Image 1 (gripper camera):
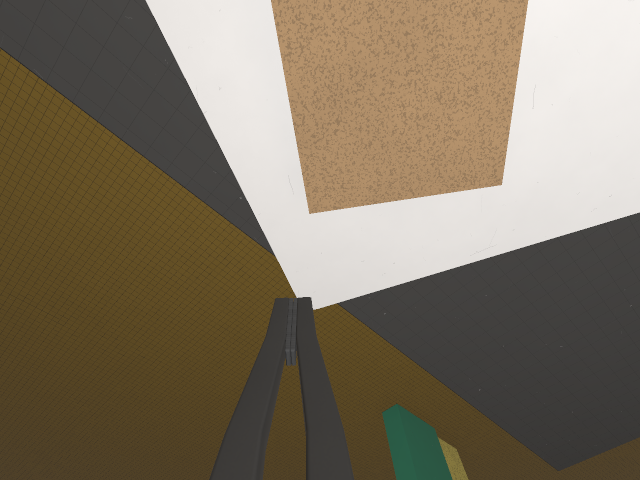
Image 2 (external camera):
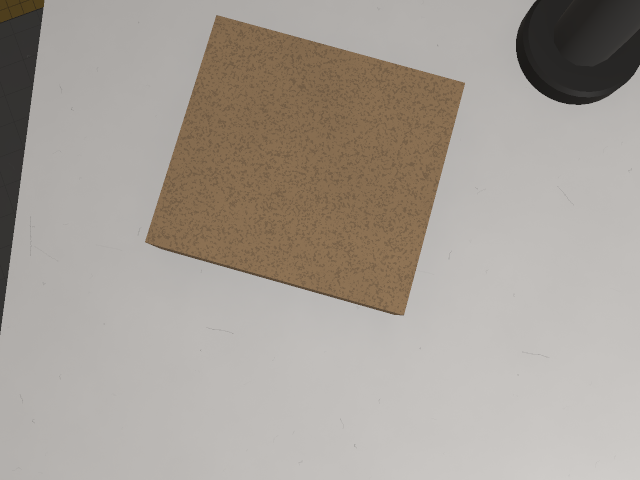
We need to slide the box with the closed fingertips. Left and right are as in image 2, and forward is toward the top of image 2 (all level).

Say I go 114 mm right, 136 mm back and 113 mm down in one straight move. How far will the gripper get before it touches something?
All the way
